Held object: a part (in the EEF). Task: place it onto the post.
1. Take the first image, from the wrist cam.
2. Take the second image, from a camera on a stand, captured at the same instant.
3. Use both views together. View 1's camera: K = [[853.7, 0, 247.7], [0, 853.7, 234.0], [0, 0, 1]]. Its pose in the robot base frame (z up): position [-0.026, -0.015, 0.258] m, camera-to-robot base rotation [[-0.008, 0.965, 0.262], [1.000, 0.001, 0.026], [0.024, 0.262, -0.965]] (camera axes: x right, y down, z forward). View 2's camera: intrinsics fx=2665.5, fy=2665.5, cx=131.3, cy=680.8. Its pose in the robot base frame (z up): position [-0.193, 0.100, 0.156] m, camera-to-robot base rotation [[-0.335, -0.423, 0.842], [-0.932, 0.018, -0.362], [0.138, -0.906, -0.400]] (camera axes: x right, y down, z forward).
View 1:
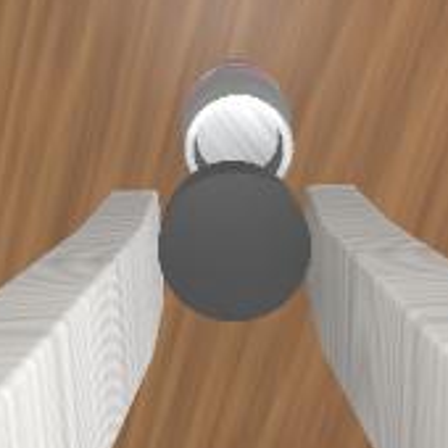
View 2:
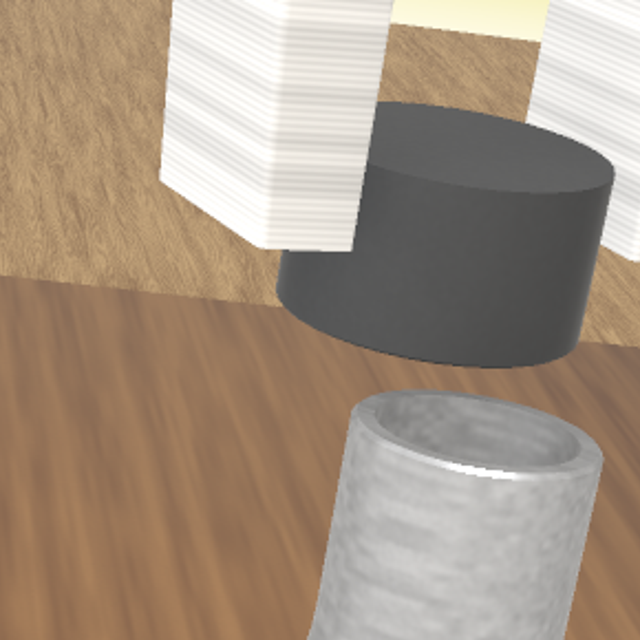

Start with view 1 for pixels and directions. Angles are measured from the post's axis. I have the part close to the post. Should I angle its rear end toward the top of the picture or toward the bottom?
Bottom

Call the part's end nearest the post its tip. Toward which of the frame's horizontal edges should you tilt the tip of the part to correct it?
Toward the top edge

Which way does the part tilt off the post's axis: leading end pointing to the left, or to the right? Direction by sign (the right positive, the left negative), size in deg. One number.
-0.9

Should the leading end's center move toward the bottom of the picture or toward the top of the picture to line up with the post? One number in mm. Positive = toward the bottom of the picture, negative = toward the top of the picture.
-15
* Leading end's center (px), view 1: [232, 229]
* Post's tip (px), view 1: [238, 149]
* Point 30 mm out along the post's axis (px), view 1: [240, 178]
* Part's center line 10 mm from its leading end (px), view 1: [233, 241]
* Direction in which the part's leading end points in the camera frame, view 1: [-0.04, -0.23, 0.97]
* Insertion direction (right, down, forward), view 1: [-0.02, -0.26, 0.96]
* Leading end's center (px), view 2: [426, 314]
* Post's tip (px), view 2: [477, 429]
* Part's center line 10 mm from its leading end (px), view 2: [446, 209]
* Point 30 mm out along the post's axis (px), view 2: [546, 89]
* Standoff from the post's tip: 6 mm
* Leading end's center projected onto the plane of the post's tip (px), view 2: [415, 373]
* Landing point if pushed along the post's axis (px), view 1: [232, 222]
